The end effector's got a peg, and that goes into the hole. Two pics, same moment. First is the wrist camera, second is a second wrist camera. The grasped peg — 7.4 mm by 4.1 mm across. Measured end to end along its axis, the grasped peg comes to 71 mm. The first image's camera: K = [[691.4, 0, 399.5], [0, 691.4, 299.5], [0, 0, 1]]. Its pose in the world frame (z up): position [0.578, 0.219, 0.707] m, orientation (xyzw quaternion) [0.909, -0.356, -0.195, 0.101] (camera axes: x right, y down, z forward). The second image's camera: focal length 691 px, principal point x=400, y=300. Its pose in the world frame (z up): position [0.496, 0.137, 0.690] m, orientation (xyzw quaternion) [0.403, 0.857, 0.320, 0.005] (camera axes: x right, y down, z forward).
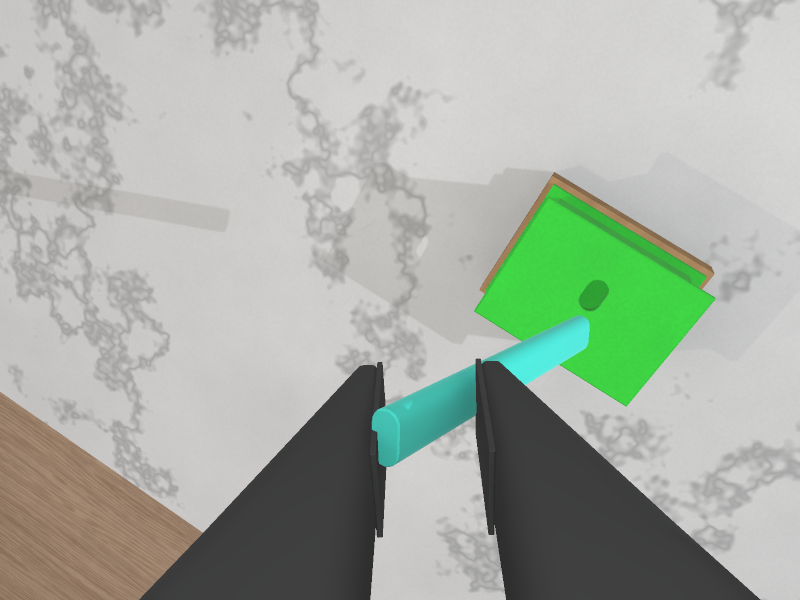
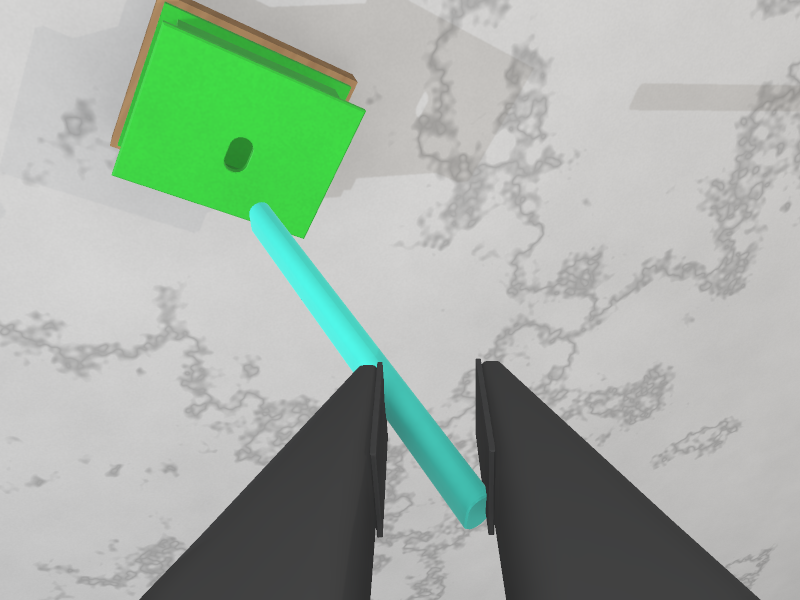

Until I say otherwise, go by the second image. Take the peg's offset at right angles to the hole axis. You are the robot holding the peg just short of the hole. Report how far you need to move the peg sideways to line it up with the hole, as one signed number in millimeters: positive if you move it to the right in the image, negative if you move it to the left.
-2.0 mm
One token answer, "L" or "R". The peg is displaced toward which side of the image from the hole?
R
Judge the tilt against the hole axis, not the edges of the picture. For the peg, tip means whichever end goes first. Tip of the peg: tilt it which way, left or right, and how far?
16° to the right
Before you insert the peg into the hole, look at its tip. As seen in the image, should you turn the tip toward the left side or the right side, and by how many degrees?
The right side, 16 degrees
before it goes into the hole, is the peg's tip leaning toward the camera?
yes
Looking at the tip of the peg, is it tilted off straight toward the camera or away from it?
Toward
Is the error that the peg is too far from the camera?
Yes
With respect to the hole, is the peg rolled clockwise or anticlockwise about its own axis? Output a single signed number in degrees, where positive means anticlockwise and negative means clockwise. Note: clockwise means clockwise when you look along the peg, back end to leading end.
30
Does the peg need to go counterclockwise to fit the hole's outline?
No
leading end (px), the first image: x=579, y=332
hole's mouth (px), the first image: x=593, y=295
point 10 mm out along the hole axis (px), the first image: x=592, y=309
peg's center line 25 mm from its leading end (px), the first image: x=532, y=358
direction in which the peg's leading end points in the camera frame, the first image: [0.54, -0.14, 0.83]
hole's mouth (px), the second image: x=238, y=155
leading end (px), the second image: x=260, y=218
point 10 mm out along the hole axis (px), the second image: x=241, y=173
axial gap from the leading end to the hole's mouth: 28.5 mm
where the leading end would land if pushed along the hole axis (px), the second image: x=248, y=159
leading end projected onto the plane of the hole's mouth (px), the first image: x=585, y=290
